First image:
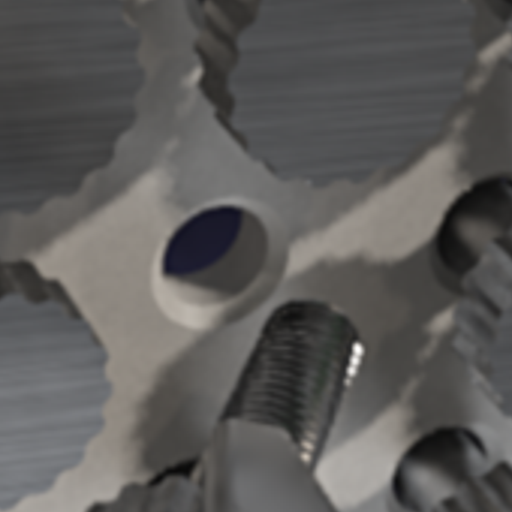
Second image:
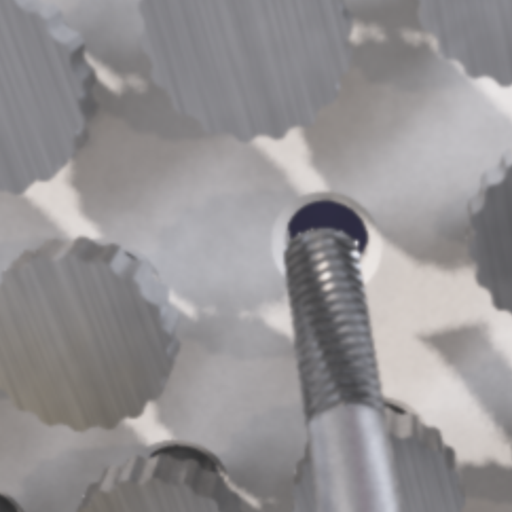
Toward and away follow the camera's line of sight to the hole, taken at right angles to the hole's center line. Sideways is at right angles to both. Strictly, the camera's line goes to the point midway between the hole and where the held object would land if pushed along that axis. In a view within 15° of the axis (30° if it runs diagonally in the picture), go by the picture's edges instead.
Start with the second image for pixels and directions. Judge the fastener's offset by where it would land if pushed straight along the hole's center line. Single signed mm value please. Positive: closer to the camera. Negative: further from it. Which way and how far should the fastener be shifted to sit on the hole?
-3

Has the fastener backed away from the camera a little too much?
No

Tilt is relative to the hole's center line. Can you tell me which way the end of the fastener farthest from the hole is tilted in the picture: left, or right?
Right

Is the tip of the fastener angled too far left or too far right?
Too far left

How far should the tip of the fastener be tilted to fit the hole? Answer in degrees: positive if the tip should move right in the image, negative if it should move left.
+14°

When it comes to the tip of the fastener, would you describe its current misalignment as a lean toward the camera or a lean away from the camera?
Toward
